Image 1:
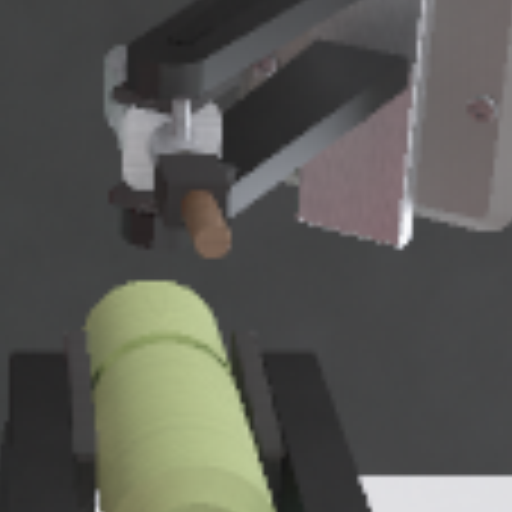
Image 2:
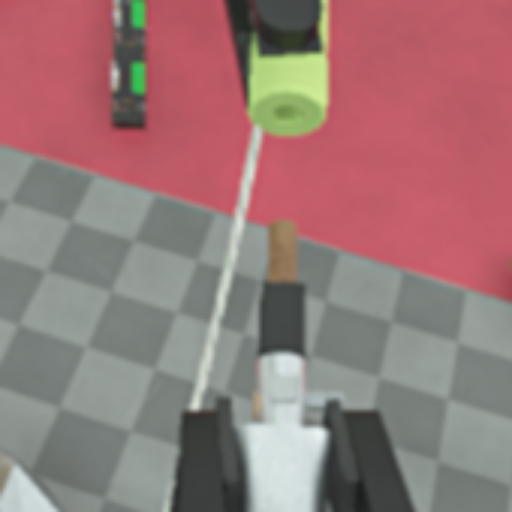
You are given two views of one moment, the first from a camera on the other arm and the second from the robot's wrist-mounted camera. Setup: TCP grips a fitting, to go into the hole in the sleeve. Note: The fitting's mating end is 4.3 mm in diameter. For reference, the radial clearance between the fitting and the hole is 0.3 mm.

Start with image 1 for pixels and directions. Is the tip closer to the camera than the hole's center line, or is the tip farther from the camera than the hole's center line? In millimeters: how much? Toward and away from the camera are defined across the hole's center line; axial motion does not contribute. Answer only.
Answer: farther, 3.9 mm
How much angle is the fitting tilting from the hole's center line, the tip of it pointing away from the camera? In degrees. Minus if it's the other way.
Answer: +2
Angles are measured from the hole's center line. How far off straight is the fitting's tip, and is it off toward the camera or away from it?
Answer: 2°, away from the camera
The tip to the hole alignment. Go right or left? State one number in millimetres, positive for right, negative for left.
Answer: -9.1
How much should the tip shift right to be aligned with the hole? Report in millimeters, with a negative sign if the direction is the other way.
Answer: -9.1
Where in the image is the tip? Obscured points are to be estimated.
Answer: [212, 242]
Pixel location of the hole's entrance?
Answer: [149, 341]
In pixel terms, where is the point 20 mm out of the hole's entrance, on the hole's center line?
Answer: [132, 260]
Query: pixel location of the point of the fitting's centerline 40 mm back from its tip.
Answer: [164, 128]
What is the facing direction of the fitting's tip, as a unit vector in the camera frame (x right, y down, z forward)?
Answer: [0.08, 0.27, -0.96]
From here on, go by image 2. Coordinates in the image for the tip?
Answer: [282, 226]
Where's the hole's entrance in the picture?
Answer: [287, 114]
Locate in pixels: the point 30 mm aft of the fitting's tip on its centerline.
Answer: [280, 422]
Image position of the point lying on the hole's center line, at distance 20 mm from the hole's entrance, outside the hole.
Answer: [284, 215]
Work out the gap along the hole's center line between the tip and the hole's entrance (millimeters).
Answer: 28.0 mm
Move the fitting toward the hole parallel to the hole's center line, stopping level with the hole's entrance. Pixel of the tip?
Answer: [286, 77]
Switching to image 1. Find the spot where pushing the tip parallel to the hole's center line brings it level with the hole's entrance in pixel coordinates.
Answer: [251, 351]
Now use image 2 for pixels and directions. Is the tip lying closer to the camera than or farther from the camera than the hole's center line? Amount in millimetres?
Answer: closer, 9.9 mm
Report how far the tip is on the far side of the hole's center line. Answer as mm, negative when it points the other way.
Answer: -9.9
